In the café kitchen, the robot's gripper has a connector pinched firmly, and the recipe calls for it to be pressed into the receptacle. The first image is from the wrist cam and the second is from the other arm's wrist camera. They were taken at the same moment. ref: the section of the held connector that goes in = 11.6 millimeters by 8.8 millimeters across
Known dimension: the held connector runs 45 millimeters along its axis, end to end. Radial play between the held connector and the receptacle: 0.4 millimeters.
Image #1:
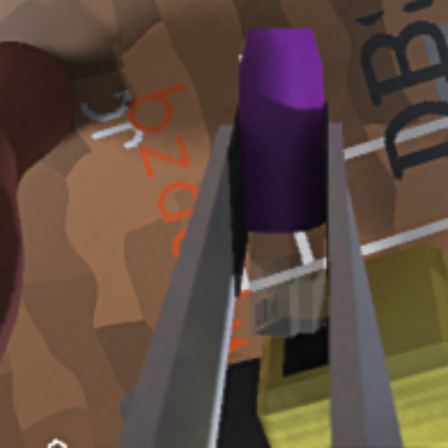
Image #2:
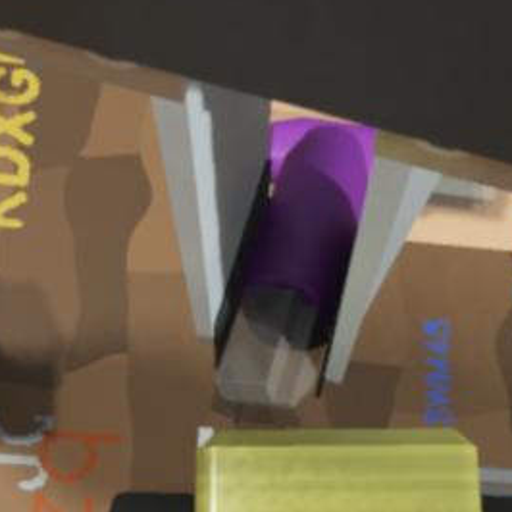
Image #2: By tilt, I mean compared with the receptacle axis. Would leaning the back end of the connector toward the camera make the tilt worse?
No
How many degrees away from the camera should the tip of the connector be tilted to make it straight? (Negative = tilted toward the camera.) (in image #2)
21°
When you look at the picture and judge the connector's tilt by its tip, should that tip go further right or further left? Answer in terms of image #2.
The tip should go further right.
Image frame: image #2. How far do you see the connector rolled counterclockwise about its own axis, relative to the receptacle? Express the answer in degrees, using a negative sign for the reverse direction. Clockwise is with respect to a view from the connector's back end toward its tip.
-19
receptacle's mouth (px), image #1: [306, 345]
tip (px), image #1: [286, 327]
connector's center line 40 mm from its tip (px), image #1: [280, 63]
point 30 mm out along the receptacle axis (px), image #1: [242, 174]
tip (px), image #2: [252, 412]
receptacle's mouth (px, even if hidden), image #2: [268, 445]
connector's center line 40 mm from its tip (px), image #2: [326, 180]
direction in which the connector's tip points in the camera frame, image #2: [-0.24, 0.69, -0.68]
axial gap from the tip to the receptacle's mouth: 4.0 mm
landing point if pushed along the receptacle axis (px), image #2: [252, 445]
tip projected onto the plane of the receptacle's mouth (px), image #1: [294, 349]
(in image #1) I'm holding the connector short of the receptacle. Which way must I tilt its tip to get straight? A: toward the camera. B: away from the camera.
B
